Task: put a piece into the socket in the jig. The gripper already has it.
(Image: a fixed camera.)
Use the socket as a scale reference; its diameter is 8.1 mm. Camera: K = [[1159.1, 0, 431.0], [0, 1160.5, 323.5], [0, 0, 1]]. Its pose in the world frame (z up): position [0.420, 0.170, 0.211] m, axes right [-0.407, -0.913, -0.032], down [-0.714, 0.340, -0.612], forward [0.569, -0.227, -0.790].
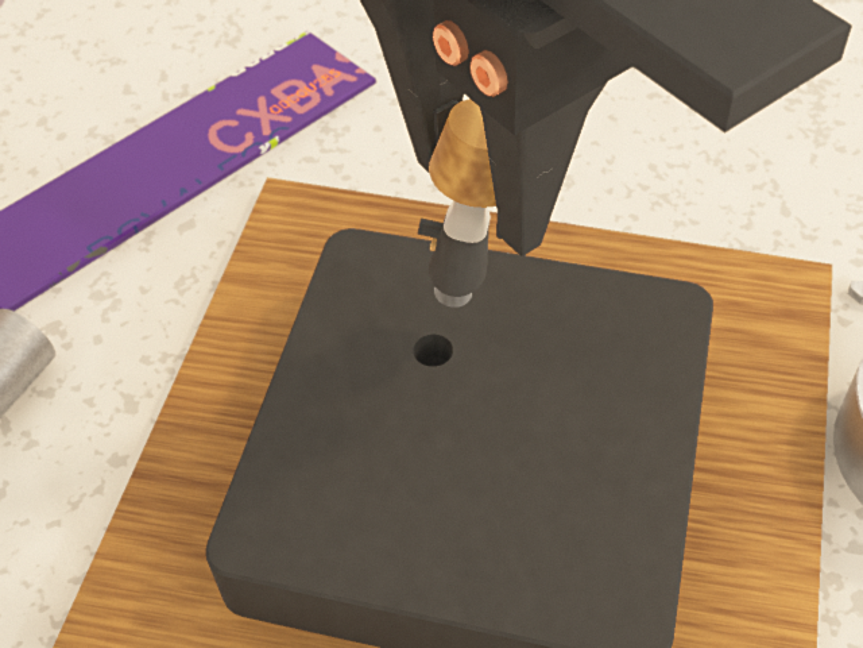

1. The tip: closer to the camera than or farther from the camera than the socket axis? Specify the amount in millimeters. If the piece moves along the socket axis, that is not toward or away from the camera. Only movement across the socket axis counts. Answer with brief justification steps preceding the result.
Tip at [452, 293], socket at [433, 350]
Gap along the axis ≈ 10.8 mm
Pushed straight in, it lands at [453, 326]
Its miss has a component of 22.7 px farther from the camera
Scale that way ≈ 3.92 px/mm
Offset = 22.7 / 3.92 = 5.8 mm
So: 5.8 mm farther
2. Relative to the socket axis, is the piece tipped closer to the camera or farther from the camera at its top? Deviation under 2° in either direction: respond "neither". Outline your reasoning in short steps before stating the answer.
Tip at [452, 293]
30 mm back along its center line: [474, 185]
If it were straight, that would be at [449, 186]
The difference has a component of 1.5 px farther from the camera
At about 4.04 px/mm, that's 1.5 / 4.04 = 0.4 mm
Its top leans asin(0.4 / 30) = 1° that way, so its tip points closer to the camera
So: neither
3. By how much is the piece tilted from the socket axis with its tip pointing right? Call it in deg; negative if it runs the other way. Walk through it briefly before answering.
Tip at [452, 293]
30 mm back along its center line: [474, 185]
If it were straight, that would be at [449, 186]
The difference has a component of 24.6 px right
At about 5.62 px/mm, that's 24.6 / 5.62 = 4.4 mm
Its top leans asin(4.4 / 30) = 8° that way, so its tip points left
So: -8
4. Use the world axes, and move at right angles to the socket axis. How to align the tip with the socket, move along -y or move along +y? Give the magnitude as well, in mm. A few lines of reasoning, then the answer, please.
Move right ≈ -4.3 mm, along [-0.38, -0.92, 0.00]
Move farther from the camera ≈ -5.8 mm, along [0.92, -0.38, 0.00]
y: -4.3 × -0.92 + -5.8 × -0.38 = 6.2 mm
So: 6.2 mm +y
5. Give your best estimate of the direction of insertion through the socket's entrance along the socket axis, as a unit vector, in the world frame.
[0.00, 0.00, -1.00]
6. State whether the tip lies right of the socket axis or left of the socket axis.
right
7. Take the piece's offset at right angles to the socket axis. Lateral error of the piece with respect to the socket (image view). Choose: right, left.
Right
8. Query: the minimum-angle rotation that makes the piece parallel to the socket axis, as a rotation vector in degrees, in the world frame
[-8, 3, 0]
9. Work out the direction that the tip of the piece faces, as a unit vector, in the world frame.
[0.04, 0.14, -0.99]
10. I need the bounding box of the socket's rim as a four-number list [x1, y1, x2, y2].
[413, 334, 453, 366]
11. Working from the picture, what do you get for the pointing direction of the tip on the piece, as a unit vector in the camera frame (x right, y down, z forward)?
[-0.11, 0.62, 0.78]
